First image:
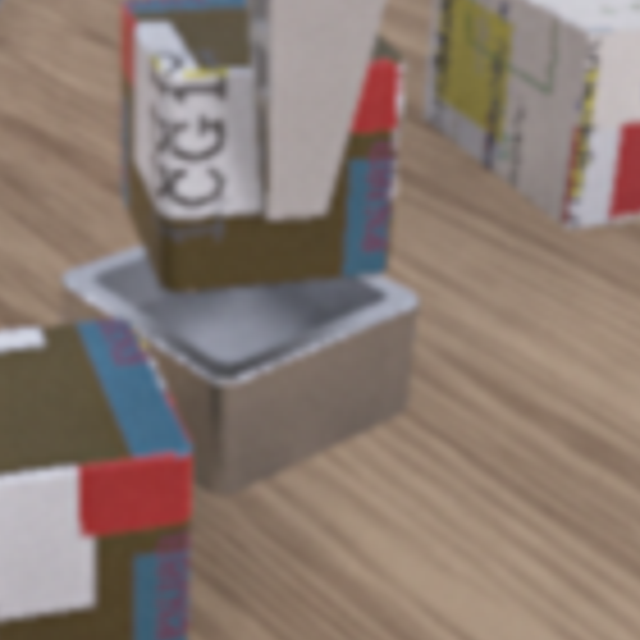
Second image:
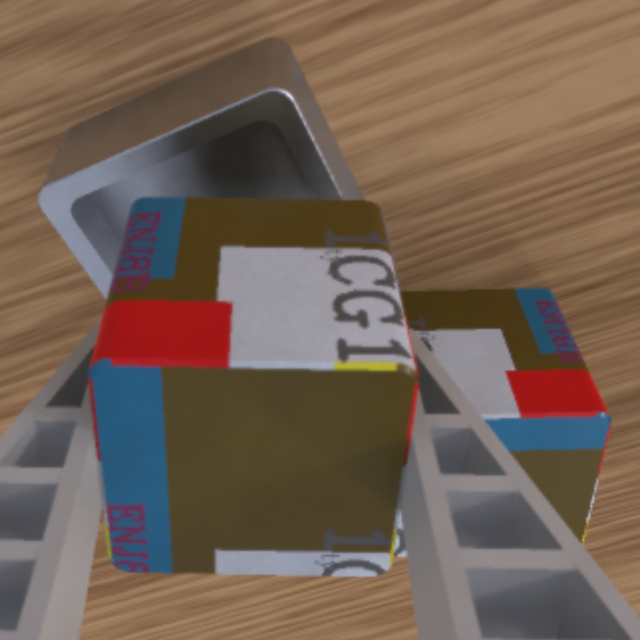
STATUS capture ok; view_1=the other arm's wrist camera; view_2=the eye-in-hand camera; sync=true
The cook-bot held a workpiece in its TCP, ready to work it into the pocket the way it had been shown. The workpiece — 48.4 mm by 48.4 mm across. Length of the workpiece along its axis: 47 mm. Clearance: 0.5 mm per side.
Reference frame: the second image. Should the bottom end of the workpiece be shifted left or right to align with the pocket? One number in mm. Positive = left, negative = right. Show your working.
Leading end at [254, 298], pocket at [218, 249]
Gap along the axis ≈ 17.3 mm
Pushed straight in, it lands at [255, 250]
Its miss has a component of 37.1 px right
Scale that way ≈ 4.54 px/mm
Offset = 37.1 / 4.54 = 8.2 mm
=> +8.2
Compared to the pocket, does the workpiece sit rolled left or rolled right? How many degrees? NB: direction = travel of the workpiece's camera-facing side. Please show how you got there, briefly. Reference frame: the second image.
Across its leading end, its midline runs from [139, 296] to [370, 300]
Matched to the pocket, that would run from [154, 336] to [361, 257]
So it's rolled about 27° right
=> right, 27°
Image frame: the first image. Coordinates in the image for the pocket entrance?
[239, 286]
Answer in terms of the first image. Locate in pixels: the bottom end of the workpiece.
[250, 233]
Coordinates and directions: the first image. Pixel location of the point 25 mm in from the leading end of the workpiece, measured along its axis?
[253, 126]
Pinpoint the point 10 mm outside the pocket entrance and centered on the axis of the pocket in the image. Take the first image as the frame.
[240, 247]
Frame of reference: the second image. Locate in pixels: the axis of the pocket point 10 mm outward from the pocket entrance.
[216, 276]
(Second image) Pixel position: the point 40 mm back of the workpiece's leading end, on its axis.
[252, 447]
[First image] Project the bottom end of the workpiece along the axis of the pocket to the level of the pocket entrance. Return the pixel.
[247, 304]
